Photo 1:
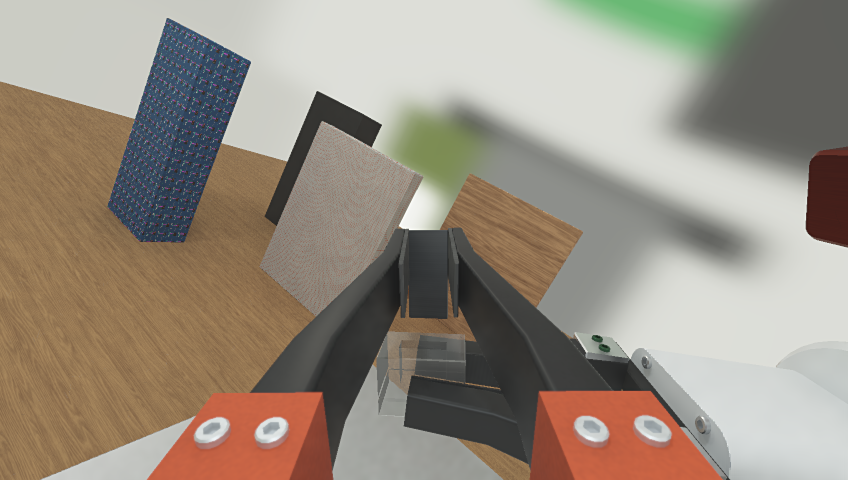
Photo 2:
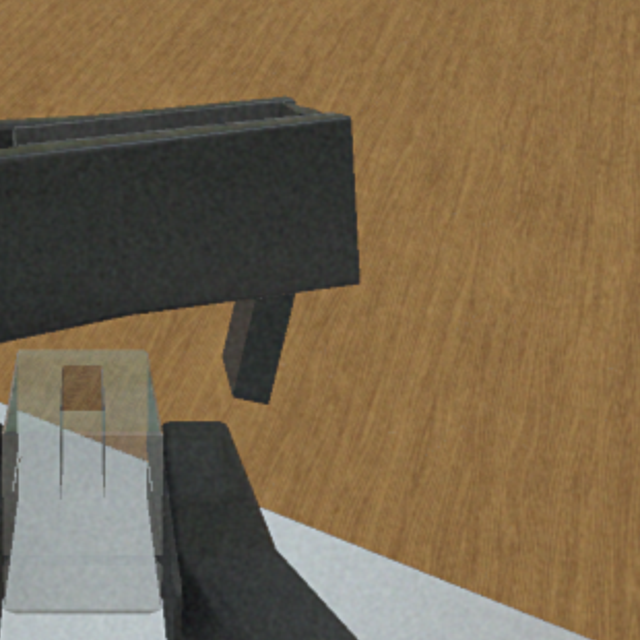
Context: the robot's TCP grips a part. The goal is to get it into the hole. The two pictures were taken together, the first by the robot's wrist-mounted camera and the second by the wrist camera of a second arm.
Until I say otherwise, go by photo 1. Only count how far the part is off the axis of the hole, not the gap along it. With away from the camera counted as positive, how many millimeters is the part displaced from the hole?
21.1 mm

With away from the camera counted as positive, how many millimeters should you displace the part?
-21.1 mm

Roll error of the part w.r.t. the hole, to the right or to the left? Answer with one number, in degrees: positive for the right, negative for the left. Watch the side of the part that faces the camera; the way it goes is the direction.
-2.7

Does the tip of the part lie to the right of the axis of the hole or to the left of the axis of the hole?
Right

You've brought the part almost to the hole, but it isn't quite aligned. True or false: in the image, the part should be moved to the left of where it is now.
True

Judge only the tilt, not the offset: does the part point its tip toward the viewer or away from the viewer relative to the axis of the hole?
Toward

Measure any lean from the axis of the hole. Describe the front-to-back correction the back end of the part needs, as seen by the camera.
Leaning toward the camera

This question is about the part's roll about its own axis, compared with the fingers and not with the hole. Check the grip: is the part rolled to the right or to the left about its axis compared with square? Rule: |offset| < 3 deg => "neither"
Left
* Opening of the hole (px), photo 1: (423, 344)
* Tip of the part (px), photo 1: (428, 317)
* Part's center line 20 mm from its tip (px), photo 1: (428, 269)
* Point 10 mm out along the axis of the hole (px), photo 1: (422, 319)
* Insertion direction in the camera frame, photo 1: [0.01, 0.97, 0.23]
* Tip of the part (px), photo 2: (243, 380)
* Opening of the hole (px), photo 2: (82, 386)
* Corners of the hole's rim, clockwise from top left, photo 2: (62, 365), (102, 365), (105, 410), (60, 410)
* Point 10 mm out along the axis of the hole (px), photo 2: (82, 313)
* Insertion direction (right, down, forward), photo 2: [0.00, 0.99, 0.15]
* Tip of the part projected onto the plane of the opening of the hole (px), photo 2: (243, 387)
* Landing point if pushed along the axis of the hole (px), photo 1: (428, 319)
